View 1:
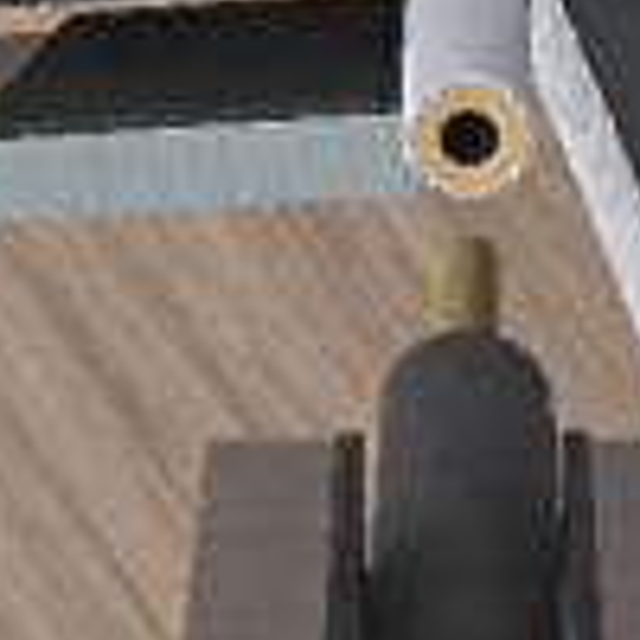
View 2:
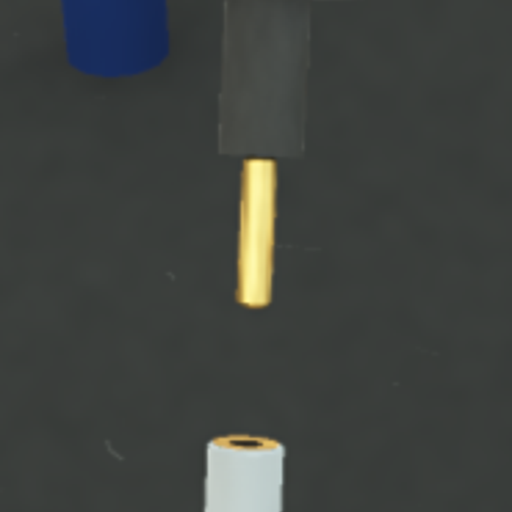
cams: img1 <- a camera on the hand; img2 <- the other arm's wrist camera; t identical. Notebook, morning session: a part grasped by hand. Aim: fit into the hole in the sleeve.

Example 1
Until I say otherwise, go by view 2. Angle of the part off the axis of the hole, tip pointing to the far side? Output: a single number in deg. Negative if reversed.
0

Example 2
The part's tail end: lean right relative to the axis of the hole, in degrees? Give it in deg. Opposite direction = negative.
0
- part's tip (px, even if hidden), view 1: x=468, y=257
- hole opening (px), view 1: x=468, y=137
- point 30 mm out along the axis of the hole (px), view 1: x=469, y=365
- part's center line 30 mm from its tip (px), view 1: x=465, y=522
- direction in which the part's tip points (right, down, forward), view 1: [0.00, -0.32, 0.95]
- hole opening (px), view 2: x=246, y=443
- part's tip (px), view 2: x=253, y=306
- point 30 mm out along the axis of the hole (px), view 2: x=258, y=194
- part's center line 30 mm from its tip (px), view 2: x=265, y=53
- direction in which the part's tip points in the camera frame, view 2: [-0.05, 0.99, 0.09]
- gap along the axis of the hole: 16.6 mm
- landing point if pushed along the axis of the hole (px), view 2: x=246, y=443
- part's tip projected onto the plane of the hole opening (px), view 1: x=468, y=138
